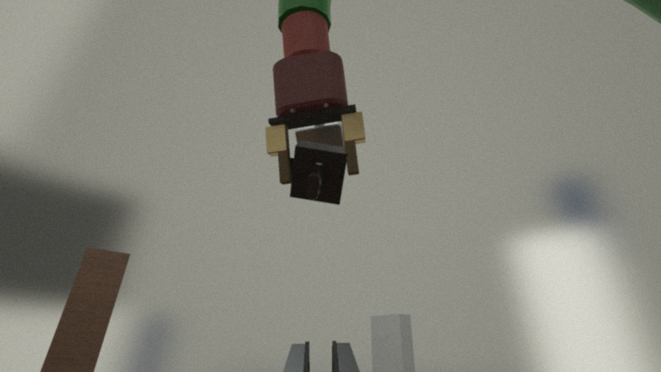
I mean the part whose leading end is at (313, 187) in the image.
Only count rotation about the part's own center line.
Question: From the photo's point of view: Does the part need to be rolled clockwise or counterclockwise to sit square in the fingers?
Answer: counterclockwise
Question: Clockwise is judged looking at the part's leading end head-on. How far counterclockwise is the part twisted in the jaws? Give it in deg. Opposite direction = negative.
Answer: -17
